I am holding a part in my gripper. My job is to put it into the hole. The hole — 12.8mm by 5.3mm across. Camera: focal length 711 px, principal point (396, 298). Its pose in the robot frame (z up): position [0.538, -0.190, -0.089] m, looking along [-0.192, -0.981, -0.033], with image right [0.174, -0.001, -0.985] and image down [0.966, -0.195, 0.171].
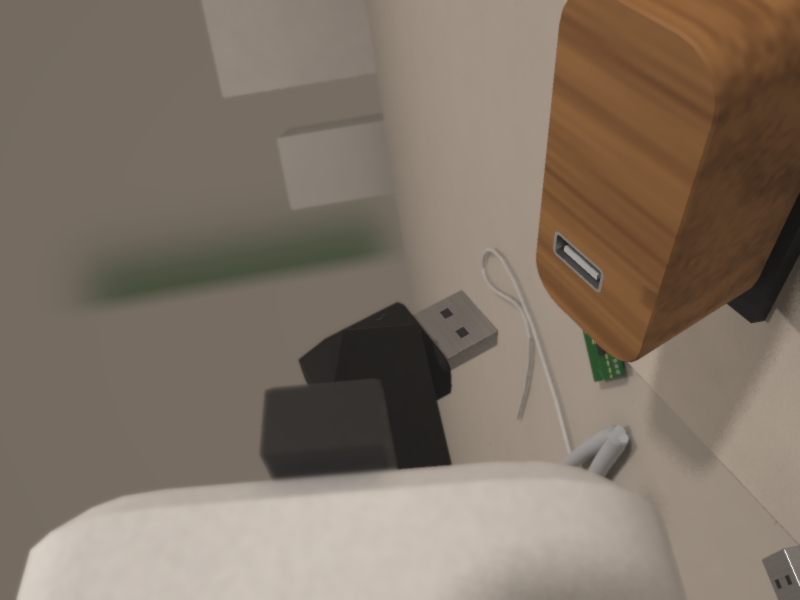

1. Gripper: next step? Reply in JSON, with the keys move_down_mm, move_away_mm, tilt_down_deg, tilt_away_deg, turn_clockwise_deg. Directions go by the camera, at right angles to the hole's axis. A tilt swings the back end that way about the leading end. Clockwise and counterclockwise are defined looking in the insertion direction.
{"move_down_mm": 0.1, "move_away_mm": -0.1, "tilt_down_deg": 1, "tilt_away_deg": -1, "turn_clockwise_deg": 0}

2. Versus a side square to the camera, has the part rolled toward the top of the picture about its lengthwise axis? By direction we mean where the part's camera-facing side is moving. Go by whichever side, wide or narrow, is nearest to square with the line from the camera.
yes

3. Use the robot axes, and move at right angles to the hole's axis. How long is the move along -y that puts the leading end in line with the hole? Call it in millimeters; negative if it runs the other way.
-0.1

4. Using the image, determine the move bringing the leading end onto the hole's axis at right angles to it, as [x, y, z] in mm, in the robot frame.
[0.1, 0.1, 0.0]

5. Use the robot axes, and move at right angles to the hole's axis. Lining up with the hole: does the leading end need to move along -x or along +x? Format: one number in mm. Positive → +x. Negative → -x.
0.1

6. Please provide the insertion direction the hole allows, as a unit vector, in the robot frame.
[-0.34, -0.19, -0.92]

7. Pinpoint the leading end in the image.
(480, 316)

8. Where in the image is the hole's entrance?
(577, 261)

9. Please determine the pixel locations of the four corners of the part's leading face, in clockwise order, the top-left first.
(462, 288), (499, 330), (498, 345), (462, 303)

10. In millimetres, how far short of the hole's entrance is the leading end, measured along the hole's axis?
23.5 mm

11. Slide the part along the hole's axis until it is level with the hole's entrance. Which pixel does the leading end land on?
(577, 261)

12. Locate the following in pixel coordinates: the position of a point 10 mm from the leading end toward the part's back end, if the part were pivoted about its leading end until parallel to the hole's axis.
(435, 341)
